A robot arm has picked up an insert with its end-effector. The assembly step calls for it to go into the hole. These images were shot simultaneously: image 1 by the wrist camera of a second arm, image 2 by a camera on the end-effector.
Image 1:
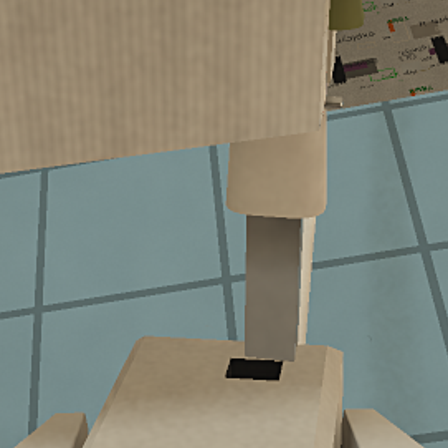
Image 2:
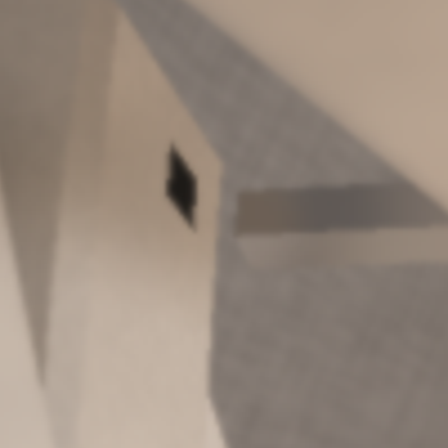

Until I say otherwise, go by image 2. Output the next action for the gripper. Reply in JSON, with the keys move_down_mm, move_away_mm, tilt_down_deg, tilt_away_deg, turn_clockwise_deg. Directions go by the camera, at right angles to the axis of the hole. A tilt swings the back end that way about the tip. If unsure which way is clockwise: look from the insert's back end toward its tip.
{"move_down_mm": -2.7, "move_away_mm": -0.5, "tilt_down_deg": -3, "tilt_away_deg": -1, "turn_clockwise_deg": 0}
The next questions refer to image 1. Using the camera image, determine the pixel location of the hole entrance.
(254, 369)
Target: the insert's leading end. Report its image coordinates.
(271, 350)
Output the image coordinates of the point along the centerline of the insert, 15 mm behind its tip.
(276, 174)
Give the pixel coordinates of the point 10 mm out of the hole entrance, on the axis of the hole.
(250, 259)
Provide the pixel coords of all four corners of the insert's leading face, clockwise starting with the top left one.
(249, 339), (297, 344), (294, 362), (244, 357)
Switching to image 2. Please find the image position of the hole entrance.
(182, 187)
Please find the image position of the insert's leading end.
(245, 230)
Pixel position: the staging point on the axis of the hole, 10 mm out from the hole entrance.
(365, 165)
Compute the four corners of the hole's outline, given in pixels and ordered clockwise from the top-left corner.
(170, 140), (198, 180), (194, 232), (165, 194)
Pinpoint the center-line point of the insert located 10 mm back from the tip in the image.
(432, 221)
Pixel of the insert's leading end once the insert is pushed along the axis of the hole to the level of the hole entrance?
(190, 237)
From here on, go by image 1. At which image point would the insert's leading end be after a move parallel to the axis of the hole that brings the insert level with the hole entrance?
(272, 384)
